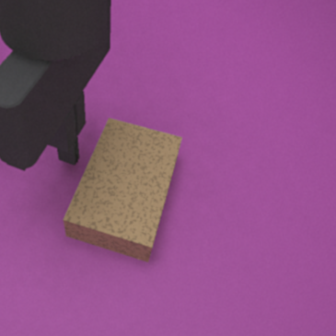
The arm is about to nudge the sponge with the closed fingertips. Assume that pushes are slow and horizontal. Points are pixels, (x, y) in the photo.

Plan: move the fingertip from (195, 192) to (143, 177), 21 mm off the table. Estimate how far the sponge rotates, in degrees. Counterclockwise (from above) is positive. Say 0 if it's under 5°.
7
